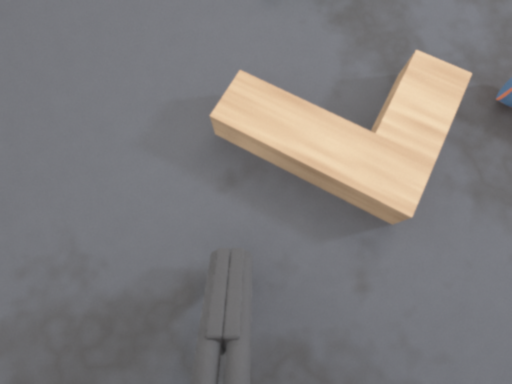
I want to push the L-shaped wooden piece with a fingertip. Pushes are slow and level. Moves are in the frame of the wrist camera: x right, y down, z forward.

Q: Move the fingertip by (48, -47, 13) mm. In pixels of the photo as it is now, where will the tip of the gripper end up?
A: (346, 140)

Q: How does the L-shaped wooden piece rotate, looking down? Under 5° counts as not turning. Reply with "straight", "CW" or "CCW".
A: straight

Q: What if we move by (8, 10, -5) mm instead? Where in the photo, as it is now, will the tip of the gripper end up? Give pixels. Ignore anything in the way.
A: (251, 287)

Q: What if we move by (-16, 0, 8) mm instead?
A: (194, 253)
